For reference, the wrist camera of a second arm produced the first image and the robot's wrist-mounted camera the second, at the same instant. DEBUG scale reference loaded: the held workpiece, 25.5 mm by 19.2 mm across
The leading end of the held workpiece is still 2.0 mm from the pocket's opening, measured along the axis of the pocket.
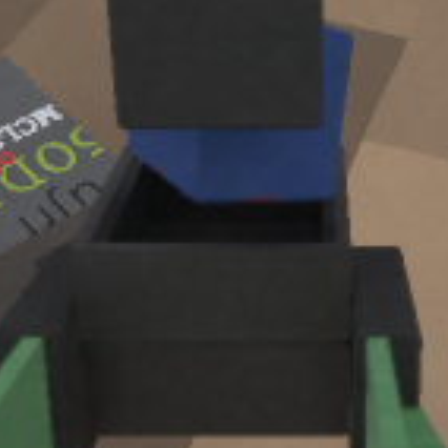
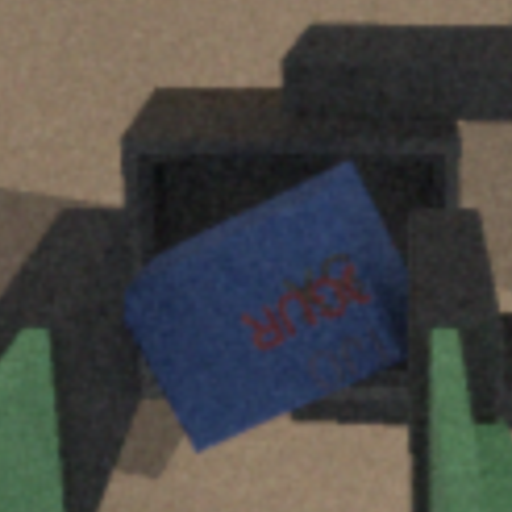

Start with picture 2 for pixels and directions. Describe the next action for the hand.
Swing the held workpiece's back end 7.3 deg right and 5.8 deg to the far side, pivoting on its leading end. Turn it 27.4 deg clockwise, as seen from its back end. Then push it straight in.

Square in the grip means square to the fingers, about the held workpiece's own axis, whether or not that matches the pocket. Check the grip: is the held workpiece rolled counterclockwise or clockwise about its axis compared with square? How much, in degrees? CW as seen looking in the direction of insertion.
Counterclockwise, 27.0 deg
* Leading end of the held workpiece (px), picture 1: x=225, y=176
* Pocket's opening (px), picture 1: x=224, y=190
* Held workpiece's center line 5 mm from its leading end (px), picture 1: x=228, y=140
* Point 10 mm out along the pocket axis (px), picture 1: x=221, y=118
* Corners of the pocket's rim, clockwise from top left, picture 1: x=143, y=151, x=322, y=151, x=323, y=238, x=102, y=238
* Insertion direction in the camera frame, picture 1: [0.00, 0.91, 0.42]
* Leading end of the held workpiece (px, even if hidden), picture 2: x=293, y=277
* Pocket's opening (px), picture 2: x=293, y=273
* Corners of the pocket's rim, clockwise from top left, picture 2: x=148, y=166, x=432, y=165, x=430, y=375, x=161, y=375
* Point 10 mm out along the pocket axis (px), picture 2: x=287, y=305
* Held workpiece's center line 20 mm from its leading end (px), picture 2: x=260, y=323
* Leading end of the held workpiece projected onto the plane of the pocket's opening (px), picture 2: x=294, y=271
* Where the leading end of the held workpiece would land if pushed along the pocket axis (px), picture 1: x=225, y=190
